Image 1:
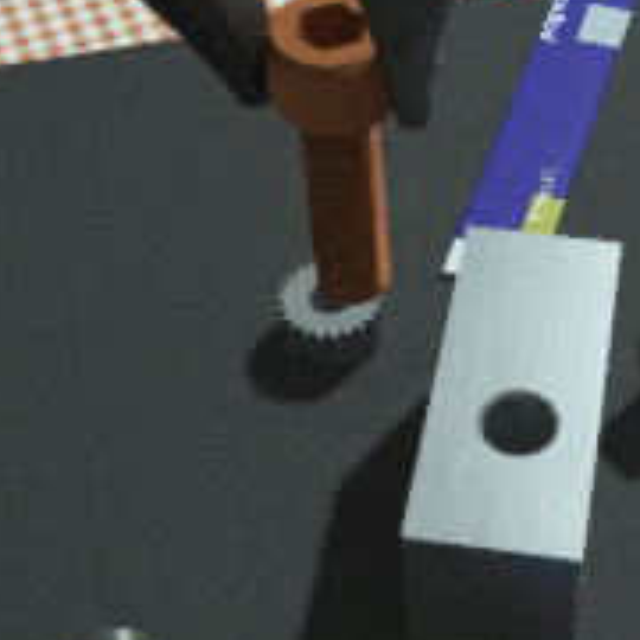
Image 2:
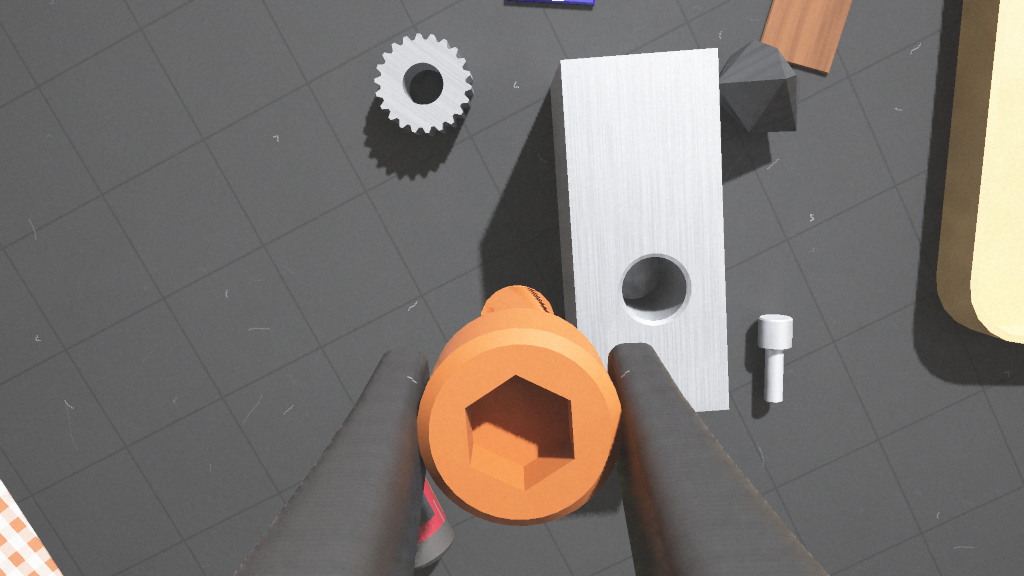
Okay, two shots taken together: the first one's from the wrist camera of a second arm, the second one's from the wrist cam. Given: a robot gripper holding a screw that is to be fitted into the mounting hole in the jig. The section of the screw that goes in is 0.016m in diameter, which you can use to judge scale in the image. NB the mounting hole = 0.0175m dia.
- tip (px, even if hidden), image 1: [353, 280]
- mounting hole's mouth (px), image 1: [518, 422]
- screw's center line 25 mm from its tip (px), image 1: [346, 198]
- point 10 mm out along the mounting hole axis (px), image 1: [519, 396]
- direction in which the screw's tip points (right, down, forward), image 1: [-0.01, 0.63, 0.78]
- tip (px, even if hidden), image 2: [517, 320]
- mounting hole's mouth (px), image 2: [655, 289]
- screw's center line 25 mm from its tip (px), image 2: [517, 348]
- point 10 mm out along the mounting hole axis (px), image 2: [662, 295]
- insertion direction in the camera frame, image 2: [0.00, -0.15, 0.99]
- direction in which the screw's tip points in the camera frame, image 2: [0.00, -0.15, 0.99]
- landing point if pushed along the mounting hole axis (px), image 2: [516, 291]
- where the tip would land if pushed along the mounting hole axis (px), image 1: [364, 395]
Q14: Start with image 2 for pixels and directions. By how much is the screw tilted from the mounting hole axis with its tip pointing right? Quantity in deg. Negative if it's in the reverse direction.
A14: 0
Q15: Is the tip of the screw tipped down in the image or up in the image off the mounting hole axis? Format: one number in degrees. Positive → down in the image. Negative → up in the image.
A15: 0
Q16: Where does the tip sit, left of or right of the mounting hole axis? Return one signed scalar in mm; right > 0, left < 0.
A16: -37.3
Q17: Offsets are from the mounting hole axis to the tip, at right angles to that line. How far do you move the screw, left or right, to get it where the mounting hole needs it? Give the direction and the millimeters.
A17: 37.3 mm right
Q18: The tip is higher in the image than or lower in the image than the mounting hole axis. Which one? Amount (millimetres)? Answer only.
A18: 0.4 mm lower
